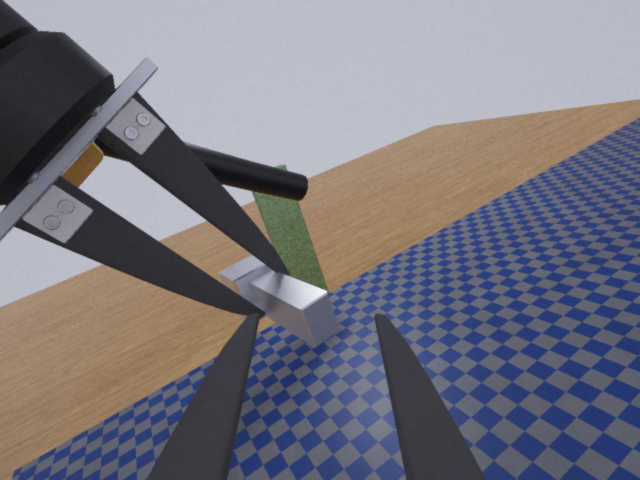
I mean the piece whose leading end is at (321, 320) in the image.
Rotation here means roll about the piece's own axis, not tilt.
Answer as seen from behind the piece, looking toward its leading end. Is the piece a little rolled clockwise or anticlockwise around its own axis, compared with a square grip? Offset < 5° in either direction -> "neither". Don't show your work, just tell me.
anticlockwise

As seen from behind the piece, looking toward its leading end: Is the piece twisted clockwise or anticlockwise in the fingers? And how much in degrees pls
29° anticlockwise

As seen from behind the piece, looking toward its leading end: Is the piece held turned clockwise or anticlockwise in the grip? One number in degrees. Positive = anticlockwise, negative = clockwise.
+29
